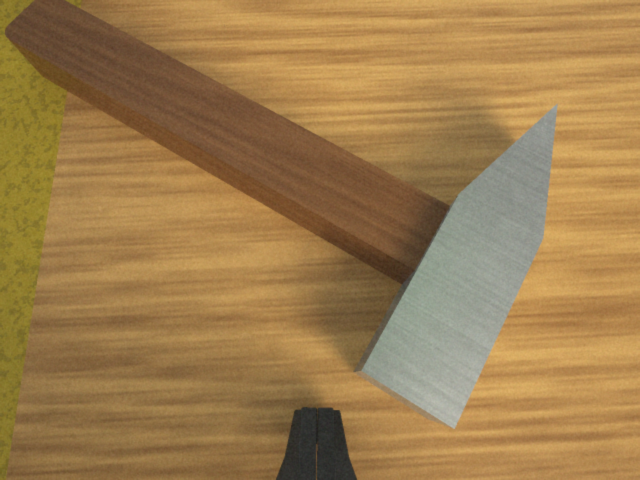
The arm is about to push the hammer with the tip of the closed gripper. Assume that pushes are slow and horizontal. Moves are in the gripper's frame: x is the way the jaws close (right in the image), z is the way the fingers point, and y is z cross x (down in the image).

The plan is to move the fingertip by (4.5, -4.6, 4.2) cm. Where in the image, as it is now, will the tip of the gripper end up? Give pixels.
(432, 255)

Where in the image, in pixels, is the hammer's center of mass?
(434, 259)

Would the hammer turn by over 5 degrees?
No

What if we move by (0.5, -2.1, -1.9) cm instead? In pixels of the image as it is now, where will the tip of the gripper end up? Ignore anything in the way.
(334, 426)

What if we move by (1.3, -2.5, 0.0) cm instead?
(358, 370)

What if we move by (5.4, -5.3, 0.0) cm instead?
(500, 297)

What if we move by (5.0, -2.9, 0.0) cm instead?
(473, 361)

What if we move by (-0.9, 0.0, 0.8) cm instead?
(293, 408)
